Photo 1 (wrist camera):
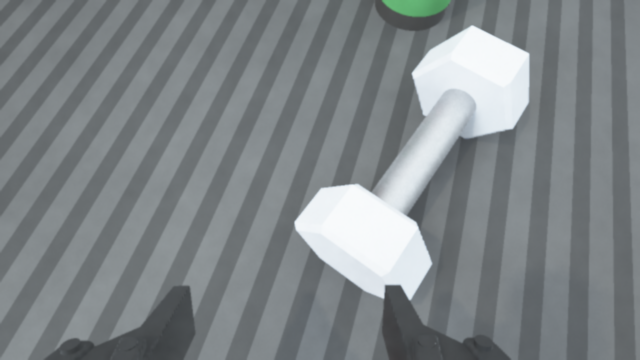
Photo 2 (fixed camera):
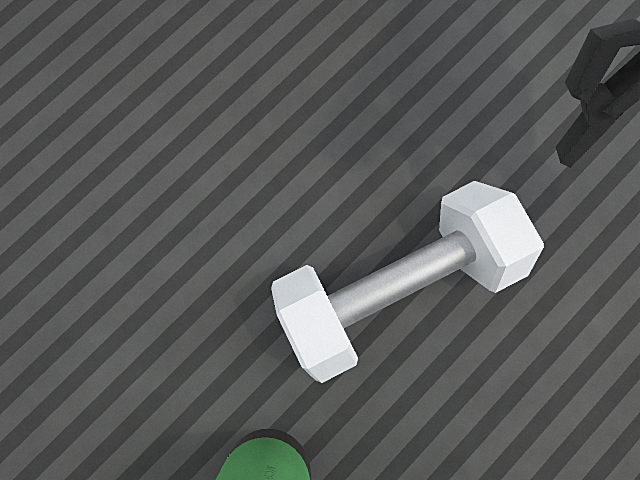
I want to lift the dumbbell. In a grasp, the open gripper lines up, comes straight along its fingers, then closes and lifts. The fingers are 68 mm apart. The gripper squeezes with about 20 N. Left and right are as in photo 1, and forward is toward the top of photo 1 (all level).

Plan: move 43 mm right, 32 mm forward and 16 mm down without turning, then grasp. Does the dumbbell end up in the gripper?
No.

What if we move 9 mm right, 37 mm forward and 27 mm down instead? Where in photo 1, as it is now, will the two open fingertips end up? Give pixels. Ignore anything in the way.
(241, 230) and (386, 230)

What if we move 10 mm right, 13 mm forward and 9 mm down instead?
(231, 278) and (403, 277)
